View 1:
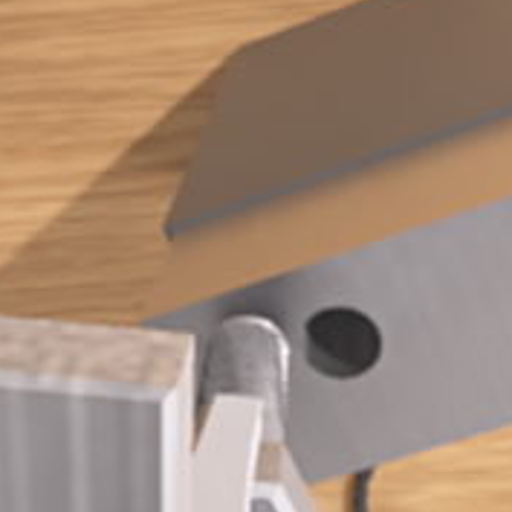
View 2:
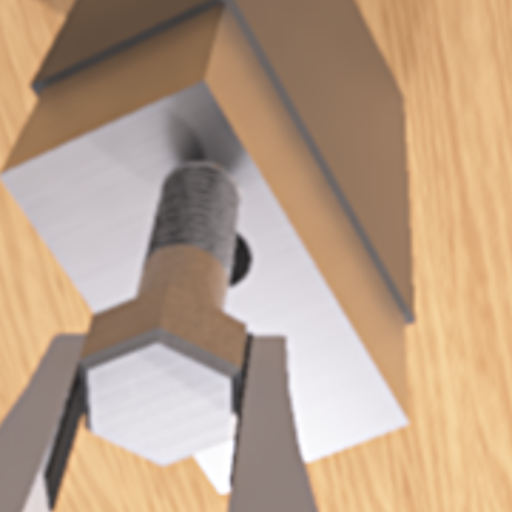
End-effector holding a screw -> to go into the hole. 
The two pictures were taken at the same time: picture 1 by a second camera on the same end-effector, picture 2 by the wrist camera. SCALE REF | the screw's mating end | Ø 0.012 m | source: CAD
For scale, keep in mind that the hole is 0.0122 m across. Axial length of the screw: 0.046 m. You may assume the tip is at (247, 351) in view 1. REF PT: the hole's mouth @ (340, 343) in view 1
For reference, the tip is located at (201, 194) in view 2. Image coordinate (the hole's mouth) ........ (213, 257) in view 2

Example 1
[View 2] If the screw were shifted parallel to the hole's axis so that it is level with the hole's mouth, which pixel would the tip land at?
(204, 181)

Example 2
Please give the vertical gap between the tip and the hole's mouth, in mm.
4

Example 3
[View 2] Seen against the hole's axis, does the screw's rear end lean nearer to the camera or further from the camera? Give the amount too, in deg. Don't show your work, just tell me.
3 degrees further

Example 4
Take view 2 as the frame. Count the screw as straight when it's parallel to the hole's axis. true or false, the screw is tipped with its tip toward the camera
true

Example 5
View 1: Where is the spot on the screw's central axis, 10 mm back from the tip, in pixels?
(242, 387)

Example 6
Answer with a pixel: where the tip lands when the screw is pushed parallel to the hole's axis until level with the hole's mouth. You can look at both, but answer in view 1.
(250, 338)

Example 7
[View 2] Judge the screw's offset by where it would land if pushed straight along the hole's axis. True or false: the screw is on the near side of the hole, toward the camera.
True

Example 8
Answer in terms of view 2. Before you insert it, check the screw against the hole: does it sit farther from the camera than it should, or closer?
Closer

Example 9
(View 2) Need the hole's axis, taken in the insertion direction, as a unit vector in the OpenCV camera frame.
[0.04, -0.52, 0.86]

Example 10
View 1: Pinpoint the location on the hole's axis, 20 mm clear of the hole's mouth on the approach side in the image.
(331, 417)

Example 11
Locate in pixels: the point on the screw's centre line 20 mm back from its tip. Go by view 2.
(185, 275)

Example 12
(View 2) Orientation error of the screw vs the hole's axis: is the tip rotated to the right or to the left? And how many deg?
1 degree left
